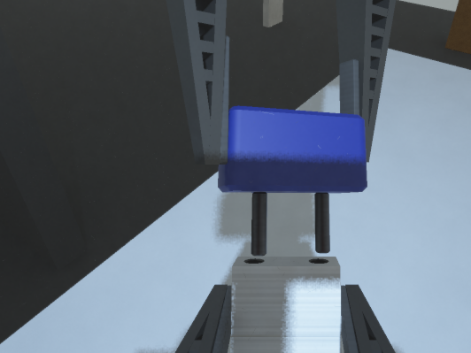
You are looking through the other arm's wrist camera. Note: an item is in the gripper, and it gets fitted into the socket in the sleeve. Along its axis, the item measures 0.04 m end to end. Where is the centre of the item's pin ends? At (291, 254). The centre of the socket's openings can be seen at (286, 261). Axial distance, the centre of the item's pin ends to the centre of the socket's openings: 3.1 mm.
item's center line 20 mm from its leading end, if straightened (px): (291, 182)
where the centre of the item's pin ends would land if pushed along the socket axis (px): (291, 265)
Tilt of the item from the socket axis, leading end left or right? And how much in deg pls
0°
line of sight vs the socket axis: 76°
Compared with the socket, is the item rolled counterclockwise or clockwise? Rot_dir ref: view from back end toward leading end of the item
counterclockwise
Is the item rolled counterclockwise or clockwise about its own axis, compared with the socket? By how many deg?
17° counterclockwise
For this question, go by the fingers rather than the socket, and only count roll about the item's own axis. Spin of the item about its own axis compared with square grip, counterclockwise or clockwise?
clockwise
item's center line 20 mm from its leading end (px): (291, 182)
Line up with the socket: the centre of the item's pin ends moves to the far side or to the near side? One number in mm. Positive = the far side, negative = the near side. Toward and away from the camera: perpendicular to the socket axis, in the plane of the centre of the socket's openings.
4.8
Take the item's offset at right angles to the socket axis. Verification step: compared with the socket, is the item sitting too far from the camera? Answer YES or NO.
NO
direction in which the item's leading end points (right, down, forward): [0.00, 0.98, -0.20]
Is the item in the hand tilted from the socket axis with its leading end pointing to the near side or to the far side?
near side
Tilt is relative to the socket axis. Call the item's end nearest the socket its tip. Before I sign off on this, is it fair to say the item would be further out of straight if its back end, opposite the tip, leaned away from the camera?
Yes
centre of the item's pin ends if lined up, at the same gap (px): (286, 250)
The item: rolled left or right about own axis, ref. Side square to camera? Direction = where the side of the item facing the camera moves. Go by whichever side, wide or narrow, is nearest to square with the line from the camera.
right
